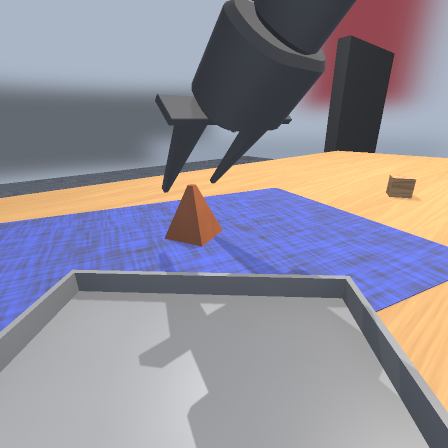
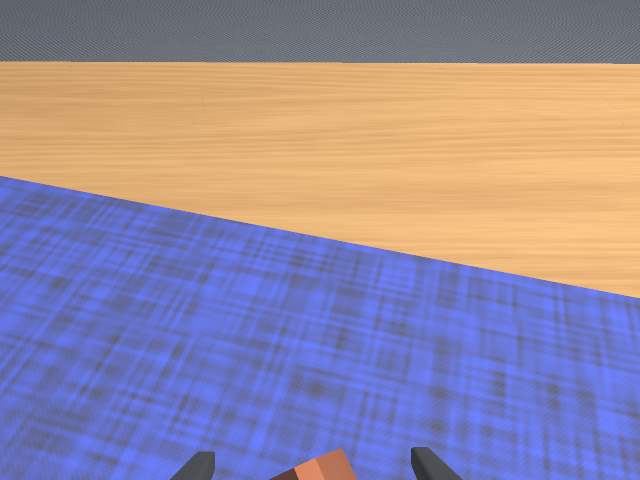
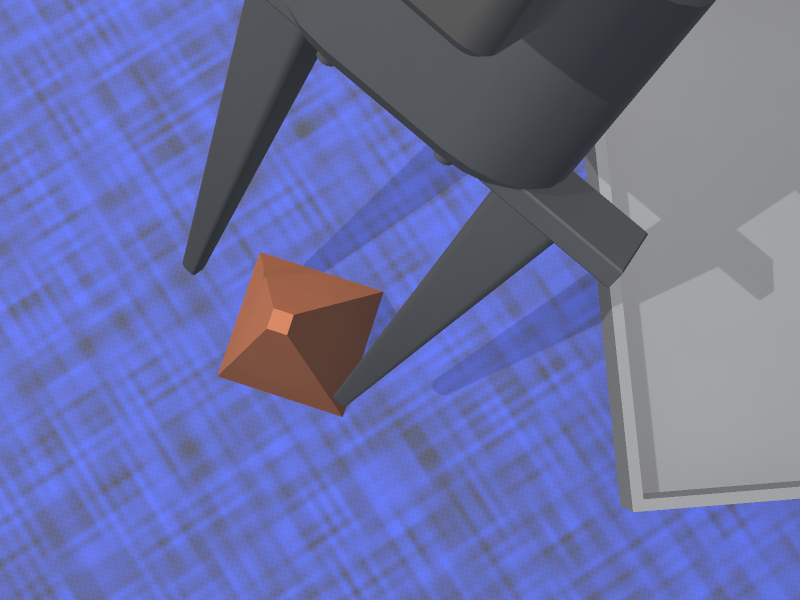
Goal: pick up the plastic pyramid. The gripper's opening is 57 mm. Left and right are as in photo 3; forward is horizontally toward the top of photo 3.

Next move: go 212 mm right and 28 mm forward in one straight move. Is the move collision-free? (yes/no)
yes
